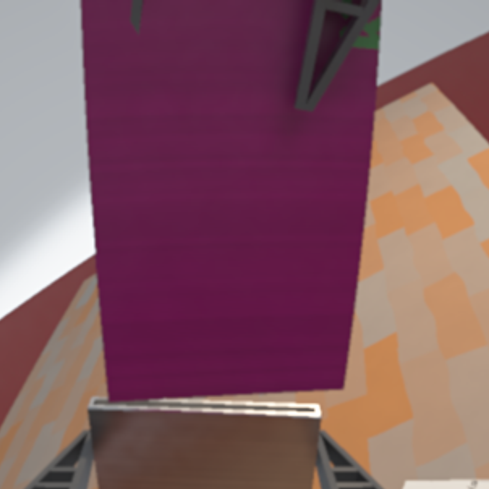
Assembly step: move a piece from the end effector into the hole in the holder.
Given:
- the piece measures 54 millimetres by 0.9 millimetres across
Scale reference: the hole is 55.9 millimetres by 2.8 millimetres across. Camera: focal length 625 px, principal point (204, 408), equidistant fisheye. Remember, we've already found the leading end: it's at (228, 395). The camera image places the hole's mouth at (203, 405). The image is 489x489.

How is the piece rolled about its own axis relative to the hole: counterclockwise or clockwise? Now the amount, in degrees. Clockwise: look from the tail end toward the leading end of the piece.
10 deg counterclockwise
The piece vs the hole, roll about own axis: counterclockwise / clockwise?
counterclockwise
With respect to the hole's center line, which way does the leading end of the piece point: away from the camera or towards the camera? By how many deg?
1 deg away
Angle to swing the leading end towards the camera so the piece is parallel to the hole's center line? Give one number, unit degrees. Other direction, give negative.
1
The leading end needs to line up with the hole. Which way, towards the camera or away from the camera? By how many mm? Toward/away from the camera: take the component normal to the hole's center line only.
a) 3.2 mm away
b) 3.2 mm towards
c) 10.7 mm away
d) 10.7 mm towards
c
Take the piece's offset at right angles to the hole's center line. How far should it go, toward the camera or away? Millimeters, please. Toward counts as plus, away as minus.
-10.7 mm
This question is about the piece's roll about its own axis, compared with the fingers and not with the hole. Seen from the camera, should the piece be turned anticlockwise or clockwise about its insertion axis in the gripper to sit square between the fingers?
Clockwise
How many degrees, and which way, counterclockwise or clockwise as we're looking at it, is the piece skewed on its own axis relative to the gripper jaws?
10 degrees counterclockwise
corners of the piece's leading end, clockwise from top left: (114, 400), (337, 388), (338, 390), (114, 402)
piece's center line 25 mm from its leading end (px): (231, 293)
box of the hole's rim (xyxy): [92, 398, 316, 413]
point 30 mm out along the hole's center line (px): (203, 294)
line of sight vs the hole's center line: 56 deg
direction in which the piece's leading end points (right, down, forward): [0.00, 0.82, 0.57]
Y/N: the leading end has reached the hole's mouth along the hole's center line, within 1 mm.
no
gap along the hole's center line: 10.0 mm
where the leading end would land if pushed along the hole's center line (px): (227, 431)
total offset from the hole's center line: 12.2 mm
